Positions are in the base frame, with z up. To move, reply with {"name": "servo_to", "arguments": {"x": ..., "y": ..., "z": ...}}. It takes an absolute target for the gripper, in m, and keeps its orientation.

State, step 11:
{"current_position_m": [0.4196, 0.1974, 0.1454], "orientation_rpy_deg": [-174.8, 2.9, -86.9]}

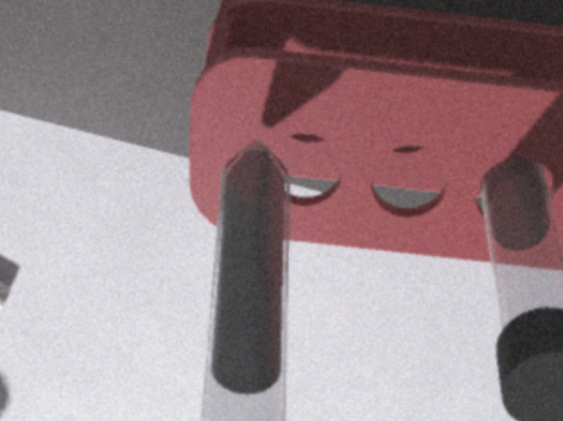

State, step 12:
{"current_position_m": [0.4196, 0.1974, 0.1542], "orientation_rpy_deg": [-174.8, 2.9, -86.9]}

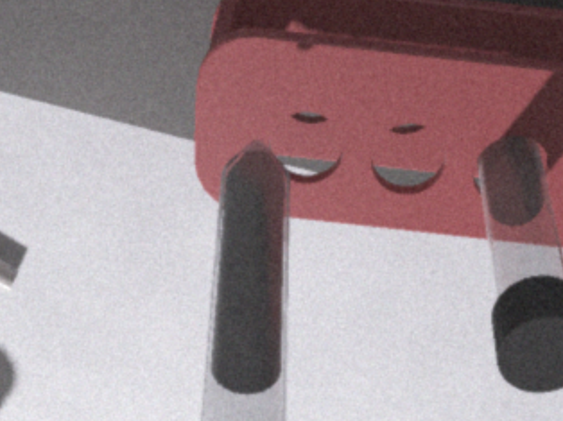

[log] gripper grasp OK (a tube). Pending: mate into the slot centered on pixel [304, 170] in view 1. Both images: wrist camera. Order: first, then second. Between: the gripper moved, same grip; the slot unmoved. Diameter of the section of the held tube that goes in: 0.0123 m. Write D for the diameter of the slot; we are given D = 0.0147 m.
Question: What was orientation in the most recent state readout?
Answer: [-174.8, 2.9, -86.9]

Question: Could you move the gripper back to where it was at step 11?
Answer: {"name": "servo_to", "arguments": {"x": 0.4196, "y": 0.1974, "z": 0.1454}}

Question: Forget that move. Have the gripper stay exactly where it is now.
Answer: {"name": "servo_to", "arguments": {"x": 0.4196, "y": 0.1974, "z": 0.1542}}
